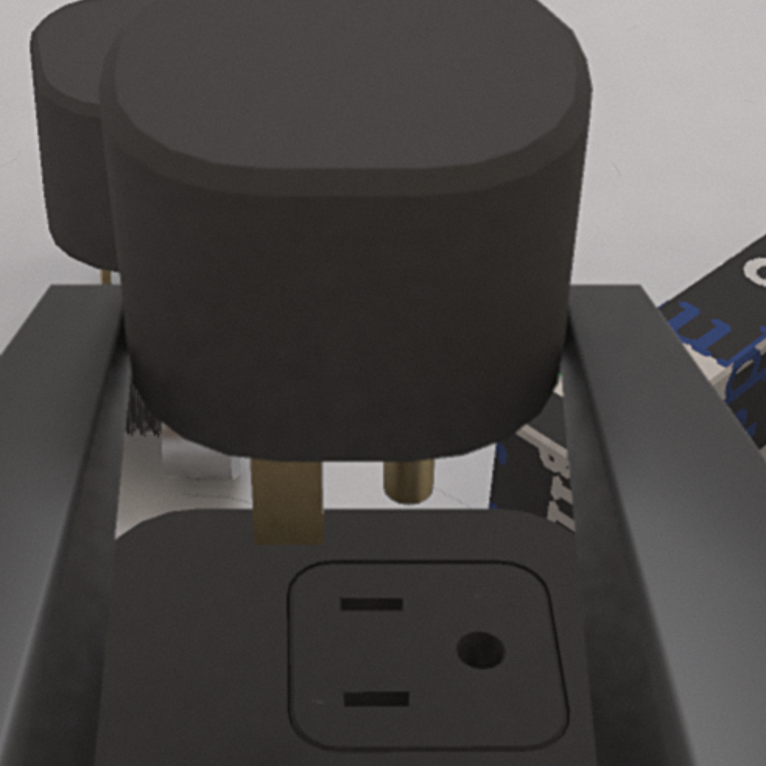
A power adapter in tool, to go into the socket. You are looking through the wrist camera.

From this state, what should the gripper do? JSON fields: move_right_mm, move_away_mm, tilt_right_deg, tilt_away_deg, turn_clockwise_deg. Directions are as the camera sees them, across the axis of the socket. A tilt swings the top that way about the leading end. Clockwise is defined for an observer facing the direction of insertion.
{"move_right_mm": 8.8, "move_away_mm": 1.3, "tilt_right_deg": 2, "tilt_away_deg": 4, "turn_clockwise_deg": -2}
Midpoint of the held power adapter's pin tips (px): (345, 490)
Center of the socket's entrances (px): (424, 650)
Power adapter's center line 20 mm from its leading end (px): (345, 331)
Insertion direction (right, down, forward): [-0.03, 0.78, 0.63]
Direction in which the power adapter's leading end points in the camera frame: [0.00, 0.74, 0.68]
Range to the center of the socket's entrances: 17.6 cm
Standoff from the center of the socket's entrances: 23.0 mm
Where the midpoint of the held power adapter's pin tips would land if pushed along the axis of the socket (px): (338, 653)
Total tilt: 4°
